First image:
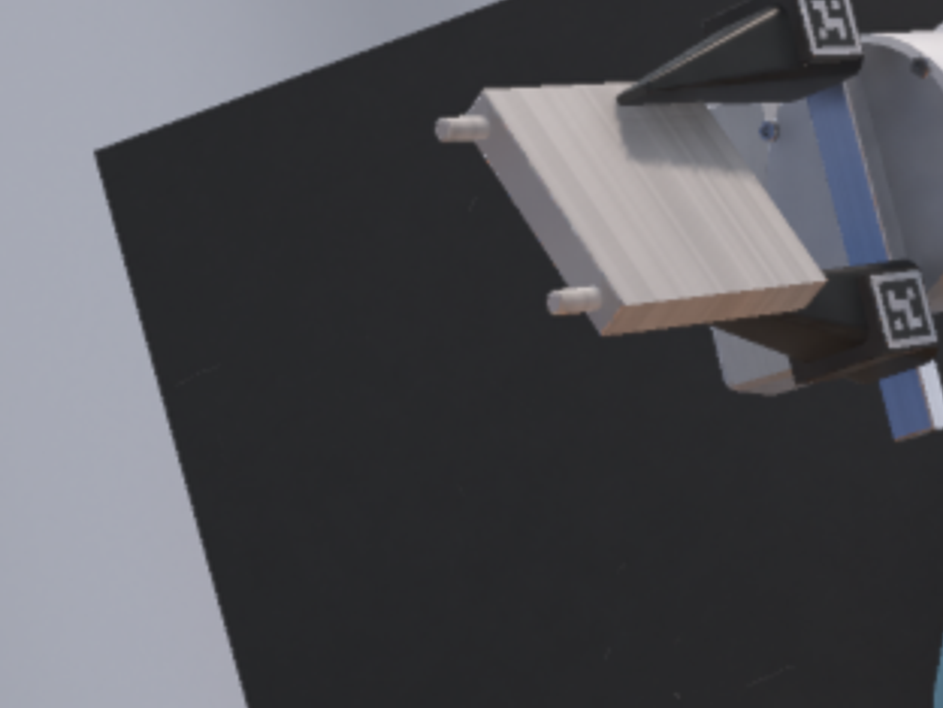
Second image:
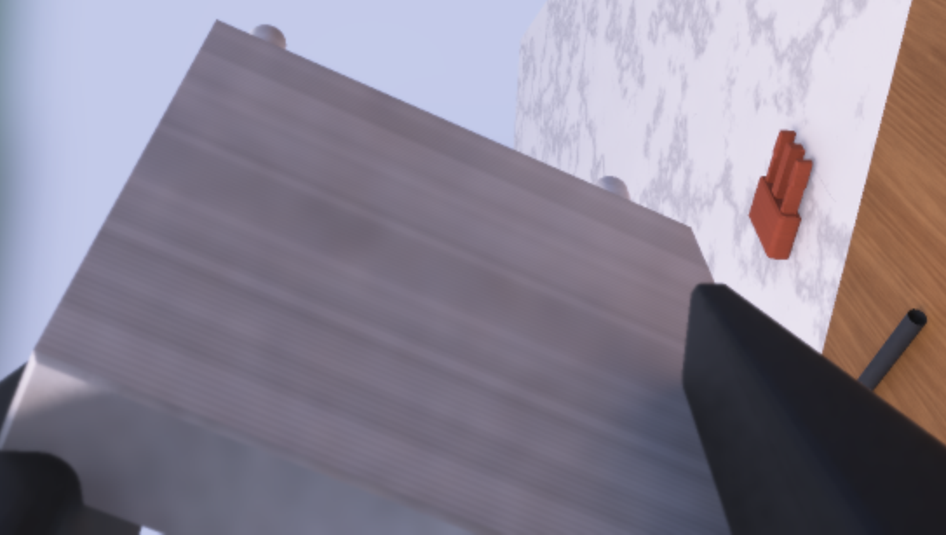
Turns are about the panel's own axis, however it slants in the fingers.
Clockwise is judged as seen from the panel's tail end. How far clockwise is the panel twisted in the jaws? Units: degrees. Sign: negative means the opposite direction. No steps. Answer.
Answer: 25
